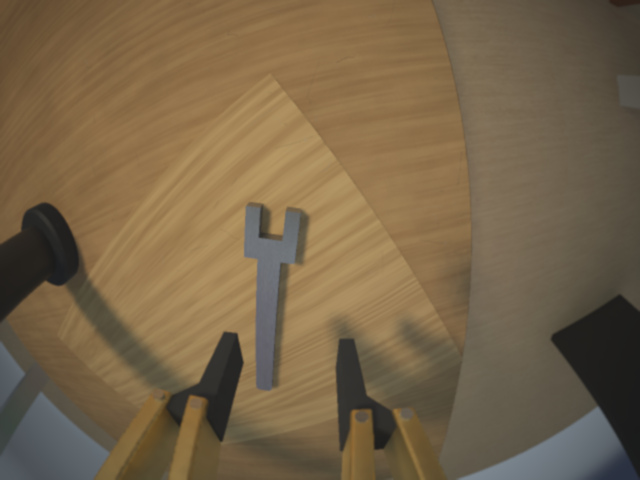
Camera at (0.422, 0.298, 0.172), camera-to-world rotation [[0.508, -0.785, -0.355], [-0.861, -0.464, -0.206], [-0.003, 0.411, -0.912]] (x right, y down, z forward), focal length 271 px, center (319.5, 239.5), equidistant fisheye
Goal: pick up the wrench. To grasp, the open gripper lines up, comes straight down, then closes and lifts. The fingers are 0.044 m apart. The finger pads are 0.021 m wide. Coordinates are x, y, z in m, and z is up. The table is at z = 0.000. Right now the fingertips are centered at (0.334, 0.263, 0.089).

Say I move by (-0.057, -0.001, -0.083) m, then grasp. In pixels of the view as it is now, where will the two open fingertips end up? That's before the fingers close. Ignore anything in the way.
(241, 314) and (294, 317)

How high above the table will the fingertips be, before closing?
0.005 m

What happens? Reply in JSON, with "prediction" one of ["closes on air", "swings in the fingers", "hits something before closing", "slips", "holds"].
{"prediction": "holds"}
